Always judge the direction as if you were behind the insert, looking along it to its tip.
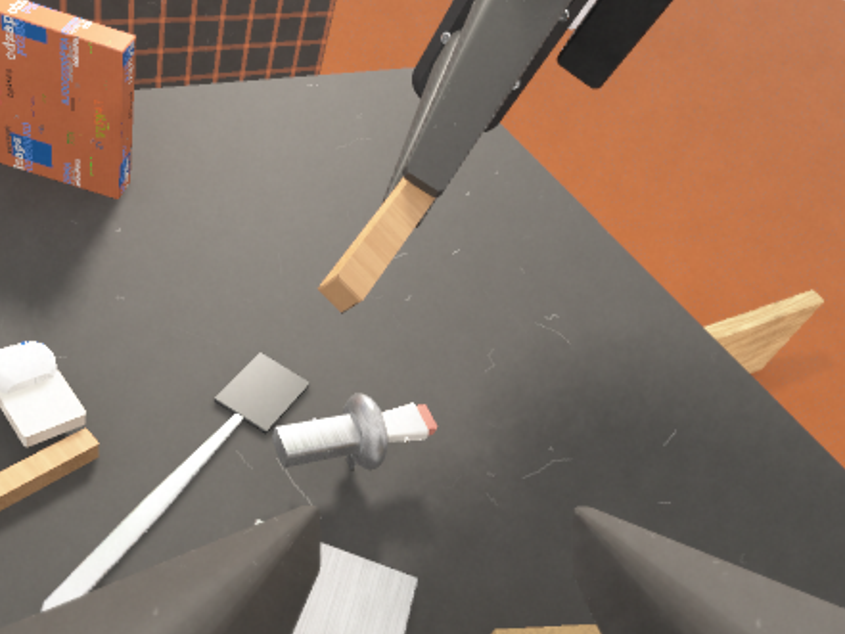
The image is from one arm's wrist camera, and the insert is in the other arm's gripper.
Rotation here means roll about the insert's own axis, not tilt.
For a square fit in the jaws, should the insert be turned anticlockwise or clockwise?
Clockwise
